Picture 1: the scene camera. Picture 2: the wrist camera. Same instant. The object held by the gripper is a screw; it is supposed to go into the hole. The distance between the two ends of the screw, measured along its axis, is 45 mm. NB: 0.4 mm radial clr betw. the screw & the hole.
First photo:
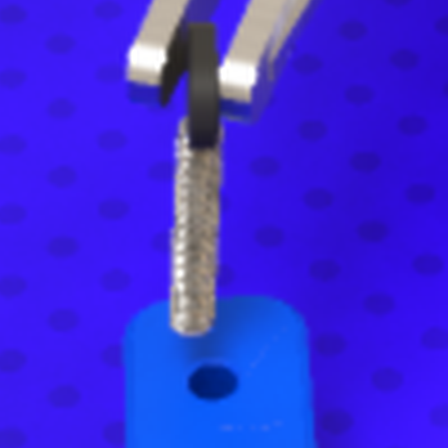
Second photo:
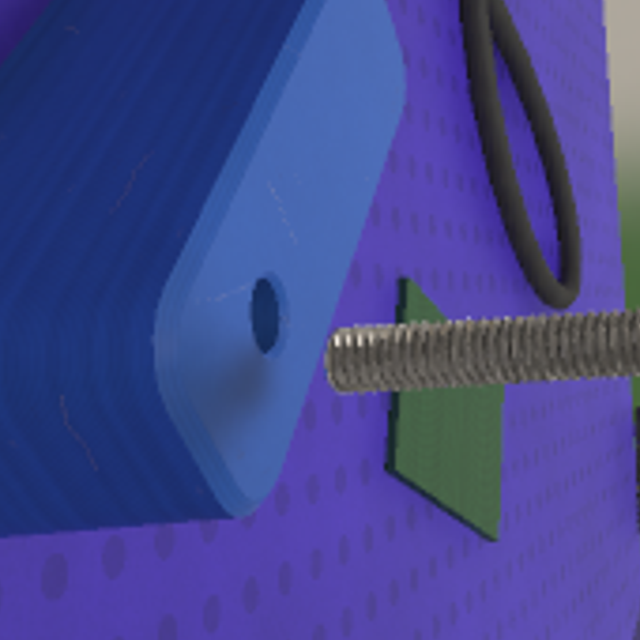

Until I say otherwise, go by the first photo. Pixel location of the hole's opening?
(212, 379)

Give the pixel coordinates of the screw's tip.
(191, 323)

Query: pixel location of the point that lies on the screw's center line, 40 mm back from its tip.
(202, 77)

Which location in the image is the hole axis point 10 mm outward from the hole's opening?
(210, 325)

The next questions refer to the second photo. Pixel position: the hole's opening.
(270, 314)

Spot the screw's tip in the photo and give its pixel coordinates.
(338, 360)

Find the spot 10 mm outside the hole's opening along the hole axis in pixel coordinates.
(379, 305)

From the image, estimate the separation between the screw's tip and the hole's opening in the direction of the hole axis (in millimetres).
6.5 mm

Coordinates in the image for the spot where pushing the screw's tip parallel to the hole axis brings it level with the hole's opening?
(266, 366)

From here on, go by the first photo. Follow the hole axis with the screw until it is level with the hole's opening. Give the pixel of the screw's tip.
(193, 358)

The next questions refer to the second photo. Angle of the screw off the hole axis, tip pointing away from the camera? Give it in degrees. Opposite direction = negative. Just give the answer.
7

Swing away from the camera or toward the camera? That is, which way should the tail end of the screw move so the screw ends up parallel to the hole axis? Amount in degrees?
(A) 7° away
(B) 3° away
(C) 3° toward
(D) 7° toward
A

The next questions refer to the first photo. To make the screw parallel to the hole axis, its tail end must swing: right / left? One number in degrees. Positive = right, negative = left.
-4

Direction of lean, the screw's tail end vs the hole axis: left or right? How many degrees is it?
right, 4°
